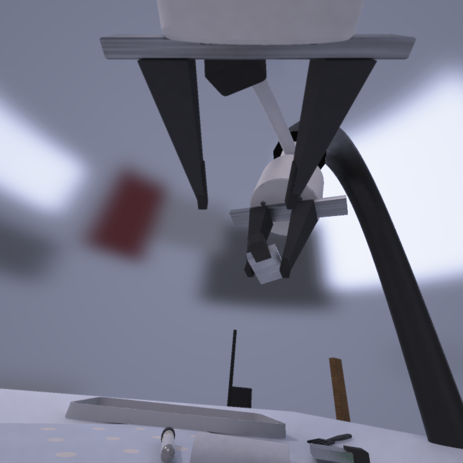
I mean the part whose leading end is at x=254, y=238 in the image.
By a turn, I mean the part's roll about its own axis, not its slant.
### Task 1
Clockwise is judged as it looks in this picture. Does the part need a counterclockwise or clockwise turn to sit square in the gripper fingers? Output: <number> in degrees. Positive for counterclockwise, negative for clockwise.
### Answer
-22
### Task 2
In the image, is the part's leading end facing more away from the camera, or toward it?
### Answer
toward
